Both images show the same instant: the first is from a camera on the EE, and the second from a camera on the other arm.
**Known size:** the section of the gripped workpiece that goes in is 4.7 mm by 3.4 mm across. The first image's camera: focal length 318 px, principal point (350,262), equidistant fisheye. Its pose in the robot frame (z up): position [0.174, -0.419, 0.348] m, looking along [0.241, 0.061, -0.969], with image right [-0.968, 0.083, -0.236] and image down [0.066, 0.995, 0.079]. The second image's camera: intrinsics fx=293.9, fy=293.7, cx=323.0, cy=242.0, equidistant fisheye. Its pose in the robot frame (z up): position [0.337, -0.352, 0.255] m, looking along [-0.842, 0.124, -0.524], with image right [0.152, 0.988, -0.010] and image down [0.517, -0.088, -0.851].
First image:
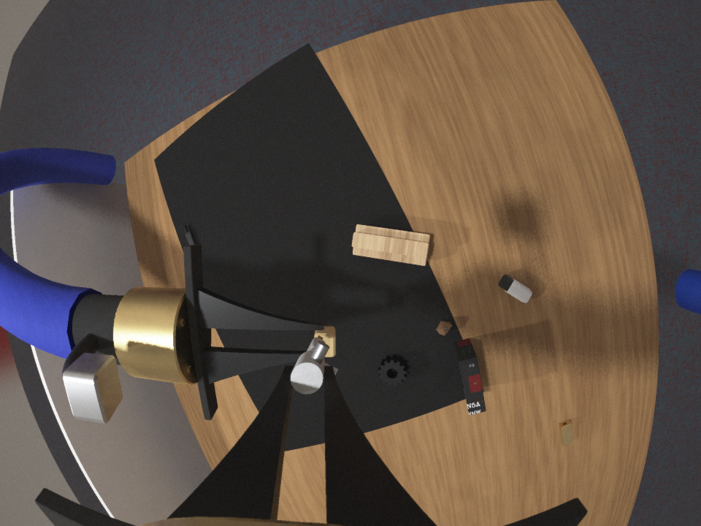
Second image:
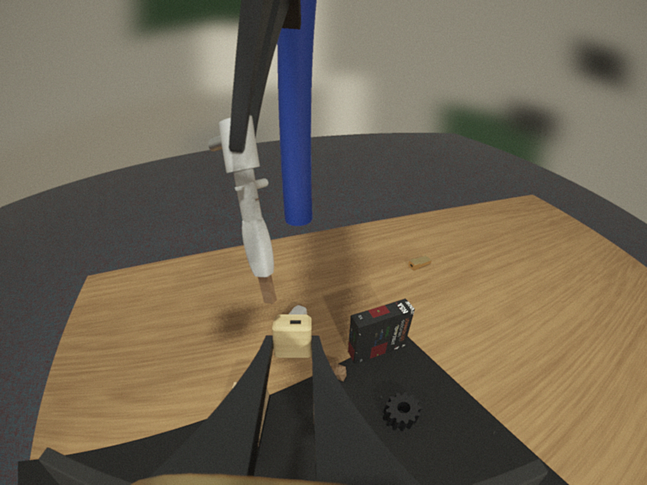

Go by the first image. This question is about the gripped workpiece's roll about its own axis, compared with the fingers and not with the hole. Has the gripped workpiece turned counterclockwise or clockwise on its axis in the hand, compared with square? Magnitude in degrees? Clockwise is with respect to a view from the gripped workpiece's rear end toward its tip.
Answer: Hard to tell from this view: probably between 41 degrees clockwise and 8 degrees clockwise. I'd look again from closer, or from another side.
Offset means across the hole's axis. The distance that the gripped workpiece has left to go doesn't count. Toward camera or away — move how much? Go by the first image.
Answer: 10.3 mm away from the camera.
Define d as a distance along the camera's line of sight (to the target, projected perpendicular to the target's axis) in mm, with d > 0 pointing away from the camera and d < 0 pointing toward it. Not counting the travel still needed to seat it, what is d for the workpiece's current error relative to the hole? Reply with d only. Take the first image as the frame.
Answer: -10.3
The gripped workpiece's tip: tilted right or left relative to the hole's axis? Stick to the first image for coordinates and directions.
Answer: right
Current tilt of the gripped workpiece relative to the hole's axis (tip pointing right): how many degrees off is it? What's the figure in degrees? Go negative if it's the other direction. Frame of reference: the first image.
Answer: 2
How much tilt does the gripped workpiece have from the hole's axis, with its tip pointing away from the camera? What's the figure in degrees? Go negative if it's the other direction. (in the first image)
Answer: 9
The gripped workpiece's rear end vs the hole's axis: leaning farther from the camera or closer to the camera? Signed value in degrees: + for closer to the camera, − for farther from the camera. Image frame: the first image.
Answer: 9
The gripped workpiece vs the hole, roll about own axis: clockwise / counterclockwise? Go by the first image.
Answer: clockwise
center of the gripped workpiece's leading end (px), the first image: (319,339)
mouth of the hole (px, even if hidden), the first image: (322,348)
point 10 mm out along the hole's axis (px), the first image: (322,354)
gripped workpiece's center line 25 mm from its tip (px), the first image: (316,348)
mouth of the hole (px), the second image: (295,322)
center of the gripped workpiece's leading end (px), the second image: (270,301)
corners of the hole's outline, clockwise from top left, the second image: (290,320), (301,320), (301,324), (289,324)
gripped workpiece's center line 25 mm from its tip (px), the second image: (258,246)
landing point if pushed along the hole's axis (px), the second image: (272,323)
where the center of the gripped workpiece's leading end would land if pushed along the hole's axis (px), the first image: (319,333)
